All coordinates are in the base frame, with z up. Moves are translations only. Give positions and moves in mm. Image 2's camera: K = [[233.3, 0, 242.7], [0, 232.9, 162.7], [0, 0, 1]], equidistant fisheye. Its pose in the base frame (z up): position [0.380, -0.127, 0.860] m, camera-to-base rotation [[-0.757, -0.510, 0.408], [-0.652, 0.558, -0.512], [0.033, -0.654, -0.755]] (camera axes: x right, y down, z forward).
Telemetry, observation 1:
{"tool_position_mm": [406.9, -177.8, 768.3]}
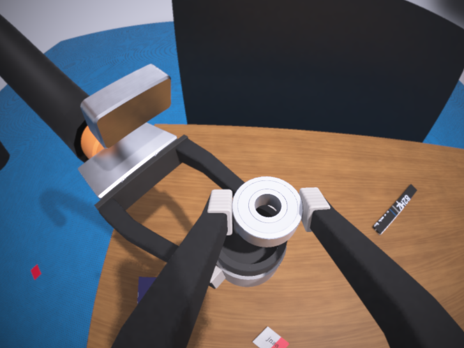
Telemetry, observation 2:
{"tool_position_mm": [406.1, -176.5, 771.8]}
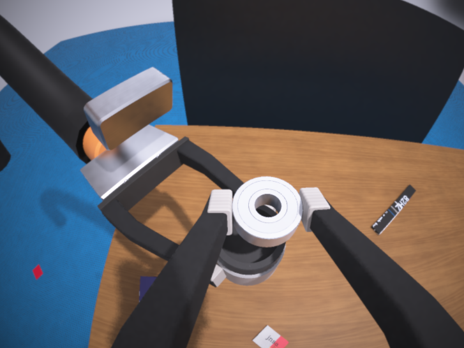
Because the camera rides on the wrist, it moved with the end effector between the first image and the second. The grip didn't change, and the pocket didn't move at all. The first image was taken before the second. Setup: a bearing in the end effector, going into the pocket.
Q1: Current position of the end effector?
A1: [406.1, -176.5, 771.8]
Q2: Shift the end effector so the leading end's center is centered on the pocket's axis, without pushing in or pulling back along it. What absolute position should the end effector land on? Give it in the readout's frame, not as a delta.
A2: [409.8, -169.8, 771.5]
